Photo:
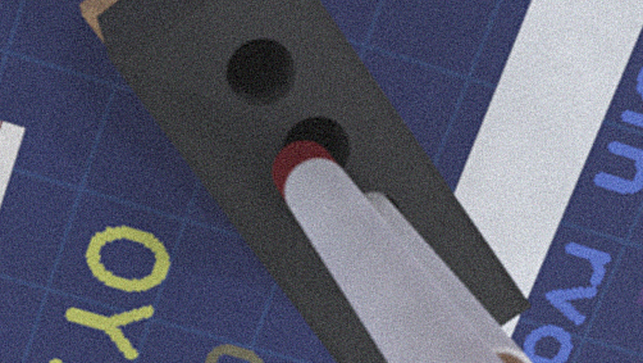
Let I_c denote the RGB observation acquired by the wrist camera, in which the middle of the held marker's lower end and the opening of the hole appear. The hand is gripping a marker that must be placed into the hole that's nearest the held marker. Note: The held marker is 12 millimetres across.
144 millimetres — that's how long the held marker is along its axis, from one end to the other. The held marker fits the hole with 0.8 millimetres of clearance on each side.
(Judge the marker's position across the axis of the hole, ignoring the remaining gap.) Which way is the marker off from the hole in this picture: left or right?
left
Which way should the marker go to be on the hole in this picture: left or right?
right
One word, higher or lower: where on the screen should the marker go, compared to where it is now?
higher
